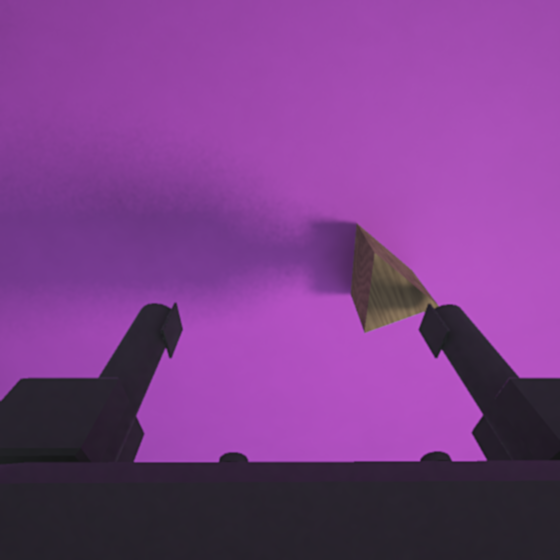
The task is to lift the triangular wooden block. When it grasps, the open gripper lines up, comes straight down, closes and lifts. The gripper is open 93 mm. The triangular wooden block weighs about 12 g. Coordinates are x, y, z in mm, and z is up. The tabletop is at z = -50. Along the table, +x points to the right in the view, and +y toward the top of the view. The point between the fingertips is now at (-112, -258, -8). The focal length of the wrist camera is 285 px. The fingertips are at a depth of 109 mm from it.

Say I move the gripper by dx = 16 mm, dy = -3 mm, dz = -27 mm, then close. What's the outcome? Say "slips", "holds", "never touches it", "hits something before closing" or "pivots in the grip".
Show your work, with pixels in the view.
Open fingertips: (232, 282) and (431, 283)
Their height above the table: 15 mm
Way in: clear.
The fingers overlap it by 15 mm from their tips.
Width at the pads: 31 mm
Once gripped, the pads press on it head-on.
Weight: about 12 g
Center of mass: (382, 280), 5 mm horizontally from the middle of where it's gripped
The pads can hold that.
Answer: holds

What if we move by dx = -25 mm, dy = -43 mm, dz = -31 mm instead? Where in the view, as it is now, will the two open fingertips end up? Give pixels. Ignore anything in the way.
(165, 339) and (333, 339)

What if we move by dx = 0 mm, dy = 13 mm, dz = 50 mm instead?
(100, 426) and (539, 425)

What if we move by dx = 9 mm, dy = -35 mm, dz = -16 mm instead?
(220, 348) and (407, 349)

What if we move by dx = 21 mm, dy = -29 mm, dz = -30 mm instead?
(247, 319) and (422, 320)

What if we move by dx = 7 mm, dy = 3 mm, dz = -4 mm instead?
(200, 303) and (437, 304)

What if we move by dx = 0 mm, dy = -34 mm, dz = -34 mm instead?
(209, 321) and (379, 322)

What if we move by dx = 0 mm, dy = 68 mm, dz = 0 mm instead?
(128, 109) and (496, 114)
